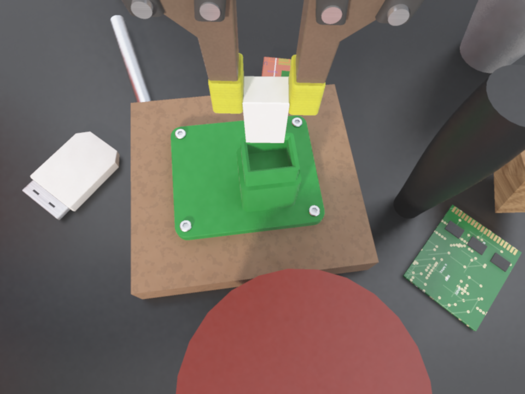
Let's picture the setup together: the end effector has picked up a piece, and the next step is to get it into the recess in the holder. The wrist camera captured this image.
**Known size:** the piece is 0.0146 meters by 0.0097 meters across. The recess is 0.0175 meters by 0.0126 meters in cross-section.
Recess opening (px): (269, 153)
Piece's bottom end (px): (265, 131)
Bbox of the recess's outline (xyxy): [246, 138, 292, 169]
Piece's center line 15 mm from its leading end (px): (265, 112)
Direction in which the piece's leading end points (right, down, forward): [-0.01, 0.26, 0.97]
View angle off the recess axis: 29°
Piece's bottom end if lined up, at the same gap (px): (270, 141)
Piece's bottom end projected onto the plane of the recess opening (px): (264, 144)
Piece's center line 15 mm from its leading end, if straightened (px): (266, 108)
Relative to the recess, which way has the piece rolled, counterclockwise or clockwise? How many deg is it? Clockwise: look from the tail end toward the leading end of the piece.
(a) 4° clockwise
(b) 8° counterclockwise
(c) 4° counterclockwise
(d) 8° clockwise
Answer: d
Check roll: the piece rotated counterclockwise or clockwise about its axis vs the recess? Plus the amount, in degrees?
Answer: 8° clockwise
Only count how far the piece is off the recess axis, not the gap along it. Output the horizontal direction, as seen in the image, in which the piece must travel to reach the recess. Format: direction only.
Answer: right
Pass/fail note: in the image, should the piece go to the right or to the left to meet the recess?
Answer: To the right
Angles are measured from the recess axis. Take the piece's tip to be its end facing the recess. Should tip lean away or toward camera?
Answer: toward
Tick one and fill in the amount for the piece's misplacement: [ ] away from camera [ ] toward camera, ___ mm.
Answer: Away from camera, 4.3 mm
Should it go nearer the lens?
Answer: Yes
